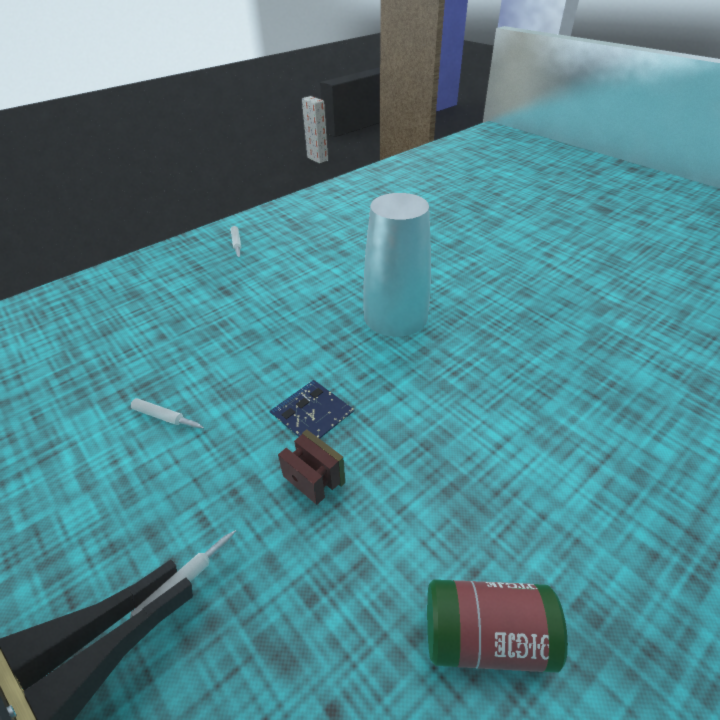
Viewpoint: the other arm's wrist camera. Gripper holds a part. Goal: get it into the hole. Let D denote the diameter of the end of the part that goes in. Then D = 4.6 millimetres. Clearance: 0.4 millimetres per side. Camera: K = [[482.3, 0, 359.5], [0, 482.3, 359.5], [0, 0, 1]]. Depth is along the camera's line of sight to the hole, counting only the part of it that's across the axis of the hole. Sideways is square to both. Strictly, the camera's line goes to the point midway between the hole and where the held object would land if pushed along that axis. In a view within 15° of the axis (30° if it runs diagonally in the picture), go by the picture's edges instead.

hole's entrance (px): [294, 478]
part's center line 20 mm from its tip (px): [206, 556]
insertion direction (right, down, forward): [0.67, -0.53, 0.53]
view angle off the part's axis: 81.1°
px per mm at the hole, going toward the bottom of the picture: 1.6

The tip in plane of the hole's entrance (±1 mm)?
no
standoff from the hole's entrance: 45.8 mm
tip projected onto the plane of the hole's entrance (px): [294, 478]
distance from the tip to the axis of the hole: 0.1 mm
